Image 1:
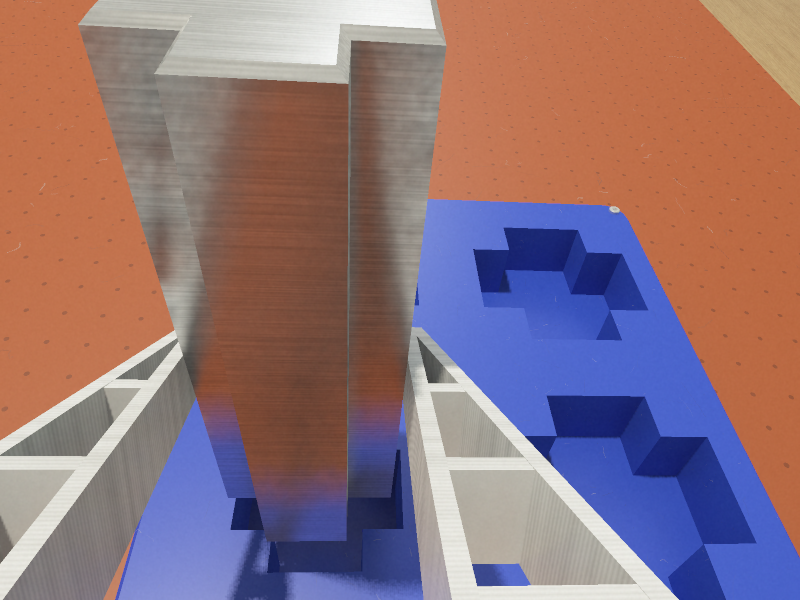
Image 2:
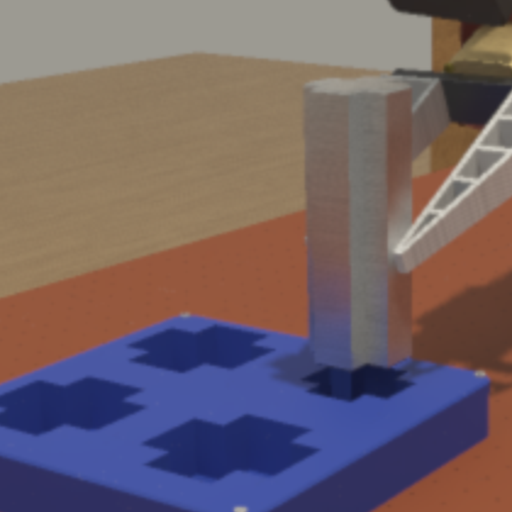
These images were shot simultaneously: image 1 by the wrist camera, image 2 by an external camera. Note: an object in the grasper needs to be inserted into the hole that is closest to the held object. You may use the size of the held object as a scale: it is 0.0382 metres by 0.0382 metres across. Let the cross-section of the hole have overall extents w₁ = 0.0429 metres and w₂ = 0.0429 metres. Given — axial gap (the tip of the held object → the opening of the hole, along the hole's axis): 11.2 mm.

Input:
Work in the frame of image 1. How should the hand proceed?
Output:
It's lined up and straight, so push it straight in.
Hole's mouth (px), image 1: (320, 487)
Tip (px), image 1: (313, 465)
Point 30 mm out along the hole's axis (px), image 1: (316, 424)
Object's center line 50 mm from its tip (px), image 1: (302, 334)
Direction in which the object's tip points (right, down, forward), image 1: [-0.07, 0.70, 0.71]
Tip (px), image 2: (360, 356)
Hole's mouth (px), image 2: (357, 381)
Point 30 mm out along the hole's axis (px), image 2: (356, 311)
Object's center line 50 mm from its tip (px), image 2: (359, 235)
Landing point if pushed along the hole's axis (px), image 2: (360, 382)
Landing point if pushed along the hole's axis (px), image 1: (314, 487)
